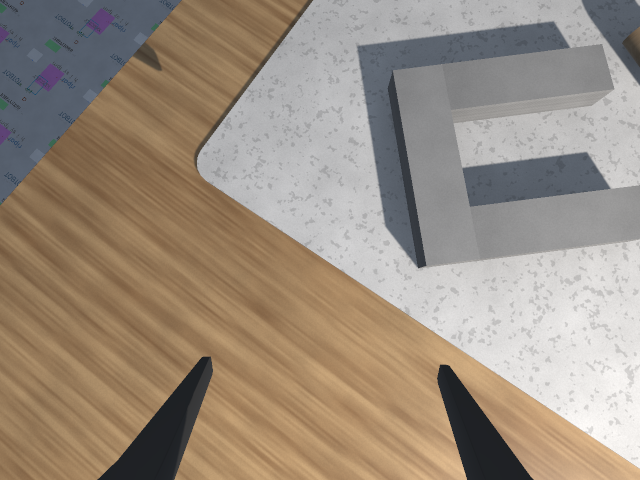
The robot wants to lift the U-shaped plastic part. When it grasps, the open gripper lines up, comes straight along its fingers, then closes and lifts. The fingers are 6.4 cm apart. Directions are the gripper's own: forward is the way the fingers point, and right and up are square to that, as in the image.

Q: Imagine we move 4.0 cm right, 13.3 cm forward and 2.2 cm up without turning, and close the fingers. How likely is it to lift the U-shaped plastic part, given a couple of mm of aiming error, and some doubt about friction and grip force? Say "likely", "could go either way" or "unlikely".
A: could go either way

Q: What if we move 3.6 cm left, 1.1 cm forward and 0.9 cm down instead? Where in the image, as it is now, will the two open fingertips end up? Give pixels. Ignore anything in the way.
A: (115, 355) and (313, 362)

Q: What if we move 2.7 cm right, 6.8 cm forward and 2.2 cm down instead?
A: (316, 294) and (452, 298)
